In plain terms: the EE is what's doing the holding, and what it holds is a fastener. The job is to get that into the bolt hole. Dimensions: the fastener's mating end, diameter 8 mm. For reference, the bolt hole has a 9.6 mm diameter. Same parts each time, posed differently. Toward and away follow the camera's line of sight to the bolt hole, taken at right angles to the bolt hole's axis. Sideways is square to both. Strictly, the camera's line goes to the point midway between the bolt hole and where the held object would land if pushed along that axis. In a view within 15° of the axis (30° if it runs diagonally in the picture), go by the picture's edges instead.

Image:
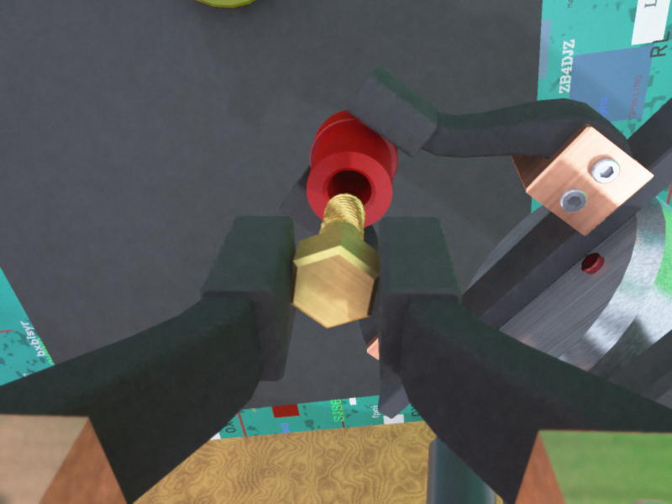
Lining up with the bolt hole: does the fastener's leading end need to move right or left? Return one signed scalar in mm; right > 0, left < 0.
+0.2

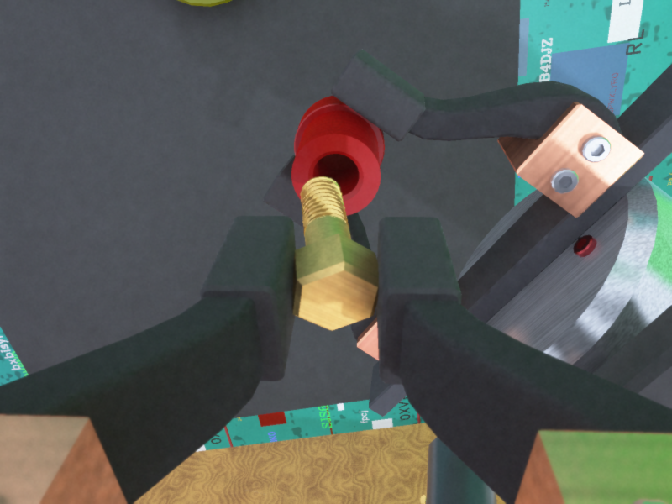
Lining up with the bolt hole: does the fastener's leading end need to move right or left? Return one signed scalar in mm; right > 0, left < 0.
+2.5

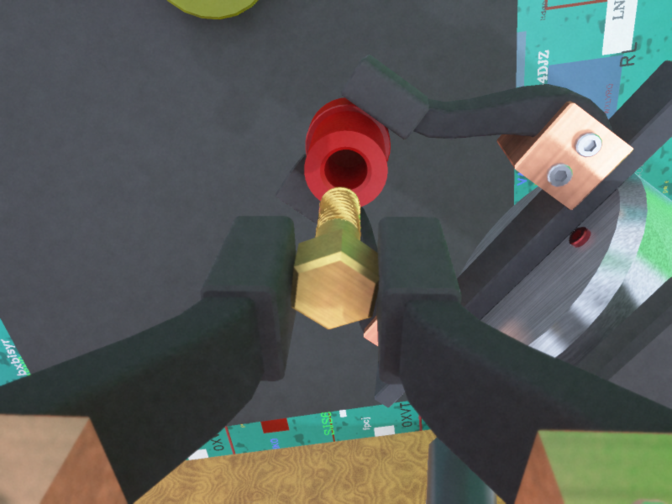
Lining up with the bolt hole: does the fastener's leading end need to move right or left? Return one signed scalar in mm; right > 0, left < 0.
+0.6

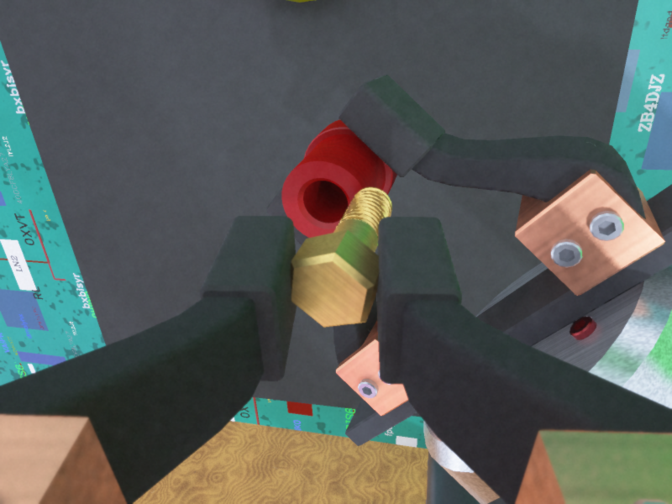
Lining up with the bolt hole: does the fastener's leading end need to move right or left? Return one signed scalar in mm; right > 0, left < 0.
-8.2
